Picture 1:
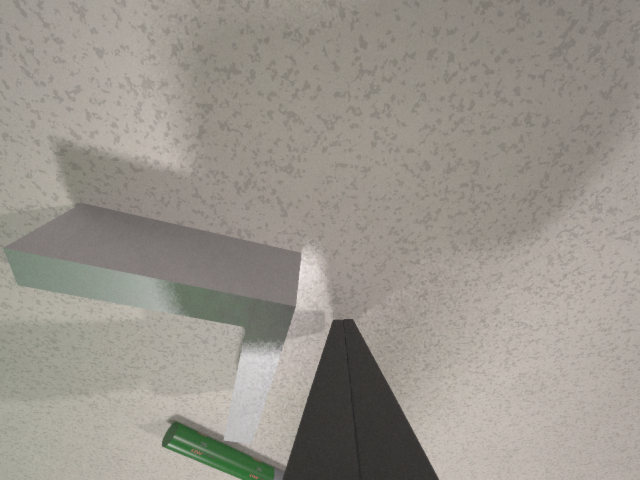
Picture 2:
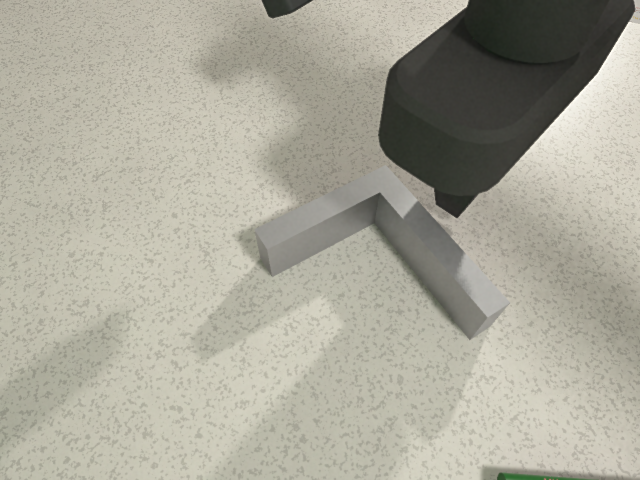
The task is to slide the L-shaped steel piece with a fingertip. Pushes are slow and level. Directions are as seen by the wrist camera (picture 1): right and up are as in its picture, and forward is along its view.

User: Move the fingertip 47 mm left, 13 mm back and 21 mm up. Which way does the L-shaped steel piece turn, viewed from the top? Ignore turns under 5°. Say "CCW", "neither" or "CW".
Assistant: CCW

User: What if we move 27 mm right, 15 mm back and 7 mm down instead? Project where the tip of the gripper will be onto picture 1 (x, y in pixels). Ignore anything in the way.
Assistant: (404, 353)
